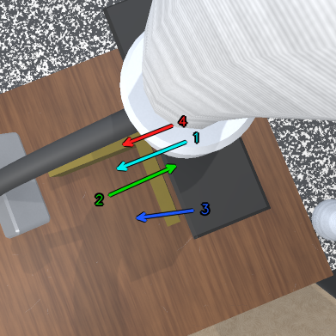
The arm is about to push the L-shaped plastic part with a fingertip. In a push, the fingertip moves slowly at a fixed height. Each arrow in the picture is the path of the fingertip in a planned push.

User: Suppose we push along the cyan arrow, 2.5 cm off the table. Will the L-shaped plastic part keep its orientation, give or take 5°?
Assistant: Yes
